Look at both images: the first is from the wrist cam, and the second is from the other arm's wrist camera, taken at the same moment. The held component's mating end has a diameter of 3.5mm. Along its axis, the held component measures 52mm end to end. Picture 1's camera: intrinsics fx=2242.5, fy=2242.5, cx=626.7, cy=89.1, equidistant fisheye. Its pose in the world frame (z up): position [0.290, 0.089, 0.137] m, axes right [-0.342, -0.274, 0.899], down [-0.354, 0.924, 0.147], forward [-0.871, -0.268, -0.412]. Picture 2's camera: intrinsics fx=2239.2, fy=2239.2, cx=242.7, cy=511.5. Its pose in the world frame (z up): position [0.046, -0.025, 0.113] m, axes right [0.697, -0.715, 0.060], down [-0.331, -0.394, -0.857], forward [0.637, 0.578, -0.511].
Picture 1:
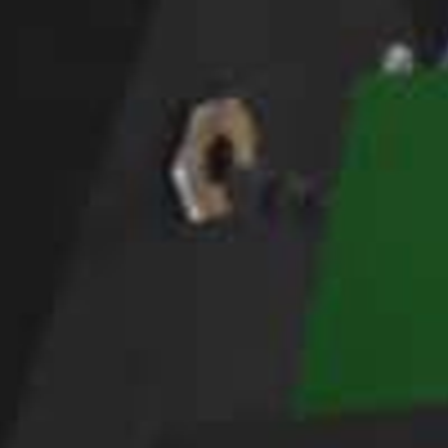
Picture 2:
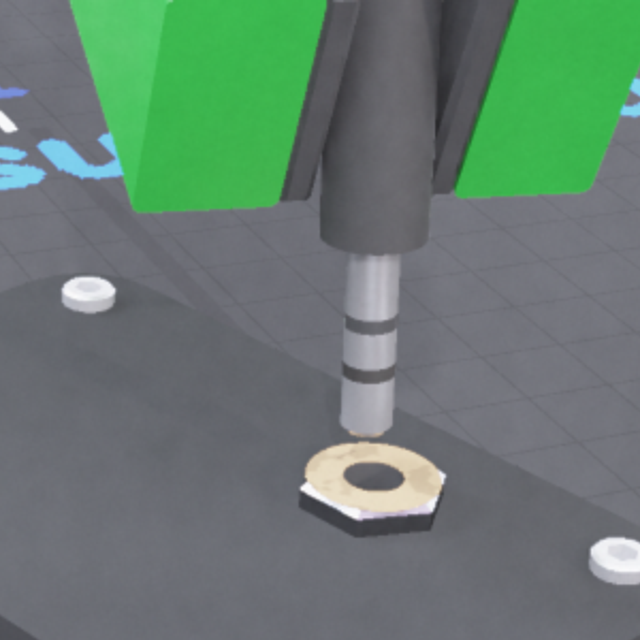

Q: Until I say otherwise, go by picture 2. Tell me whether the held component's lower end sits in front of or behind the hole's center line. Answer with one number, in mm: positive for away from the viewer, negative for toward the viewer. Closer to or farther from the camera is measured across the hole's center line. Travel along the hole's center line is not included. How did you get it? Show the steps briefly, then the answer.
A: Picture 2: tip at (366, 429), hole at (373, 476)
Picture 1: tip at (232, 183), hole at (219, 159)
Let g be the gap along the axis, d the offset away from picture 2's camera, and s the offset to the right in picture 2
s ≈ -0.8 mm
In picture 2 it looks 3.1 mm out along the axis: 0.87 g + 0.49 d = 3.1
In picture 1 it looks 1.3 mm out along the axis: 0.83 g - 0.51 d - 0.24 s = 1.3
Solving: g = 2.5 mm, d = 1.9 mm
Answer: 1.9
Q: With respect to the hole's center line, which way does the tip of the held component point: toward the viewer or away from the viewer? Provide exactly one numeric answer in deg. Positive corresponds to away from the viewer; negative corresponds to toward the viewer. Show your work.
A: Tip at (366, 429)
20 mm back along its center line: (378, 146)
If it were straight, that would be at (393, 151)
The difference has a component of 4.8 px away from the viewer
At about 5.81 px/mm, that's 4.8 / 5.81 = 0.8 mm
Its tail end leans asin(0.8 / 20) = 2° that way, so its tip points toward the viewer
Answer: -2
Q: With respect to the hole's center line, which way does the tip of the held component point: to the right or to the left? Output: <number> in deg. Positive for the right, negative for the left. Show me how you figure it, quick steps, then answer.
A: Tip at (366, 429)
20 mm back along its center line: (378, 146)
If it were straight, that would be at (393, 151)
The difference has a component of 16.5 px to the left
At about 15.81 px/mm, that's 16.5 / 15.81 = 1.0 mm
Its tail end leans asin(1.0 / 20) = 3° that way, so its tip points to the right
Answer: 3
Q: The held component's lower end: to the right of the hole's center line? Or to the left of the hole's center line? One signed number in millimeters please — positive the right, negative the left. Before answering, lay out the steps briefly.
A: Tip at (366, 429), hole at (373, 476)
Gap along the axis ≈ 2.5 mm
Pushed straight in, it lands at (362, 462)
Its miss has a component of 12.4 px to the left
Scale that way ≈ 14.75 px/mm
Offset = 12.4 / 14.75 = 0.8 mm
Answer: -0.8
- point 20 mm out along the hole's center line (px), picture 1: (440, 203)
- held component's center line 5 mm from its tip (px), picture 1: (284, 198)
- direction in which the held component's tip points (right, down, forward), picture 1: [-0.88, -0.21, 0.43]
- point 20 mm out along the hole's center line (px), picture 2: (402, 202)
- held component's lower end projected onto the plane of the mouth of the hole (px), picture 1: (205, 177)
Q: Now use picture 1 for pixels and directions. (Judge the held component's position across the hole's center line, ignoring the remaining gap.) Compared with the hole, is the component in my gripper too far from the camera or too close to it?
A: It's too close to the camera.
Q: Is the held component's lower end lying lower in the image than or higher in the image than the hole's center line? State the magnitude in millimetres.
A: lower, 1.6 mm
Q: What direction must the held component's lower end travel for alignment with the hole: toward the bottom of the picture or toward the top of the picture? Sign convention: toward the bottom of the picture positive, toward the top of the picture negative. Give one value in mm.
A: -1.6
